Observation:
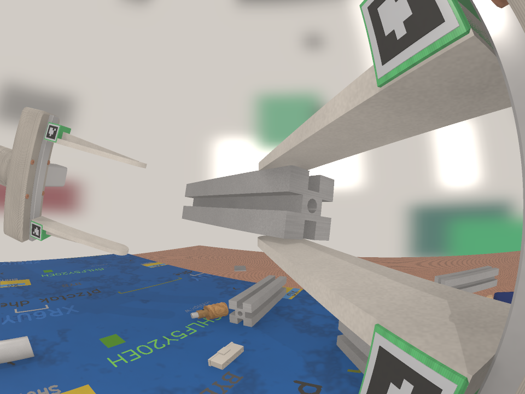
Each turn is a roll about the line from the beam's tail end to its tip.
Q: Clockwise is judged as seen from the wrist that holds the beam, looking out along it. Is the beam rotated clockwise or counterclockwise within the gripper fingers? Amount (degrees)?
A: 7.2° clockwise
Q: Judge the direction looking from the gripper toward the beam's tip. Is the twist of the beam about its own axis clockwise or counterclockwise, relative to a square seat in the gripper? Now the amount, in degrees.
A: 7.2° clockwise
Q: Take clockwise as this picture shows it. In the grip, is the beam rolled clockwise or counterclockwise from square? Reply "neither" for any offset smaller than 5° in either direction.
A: clockwise
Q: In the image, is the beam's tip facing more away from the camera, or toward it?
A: away
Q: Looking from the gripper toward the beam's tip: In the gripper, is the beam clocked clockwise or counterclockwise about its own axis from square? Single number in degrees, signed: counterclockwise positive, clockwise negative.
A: -7.2
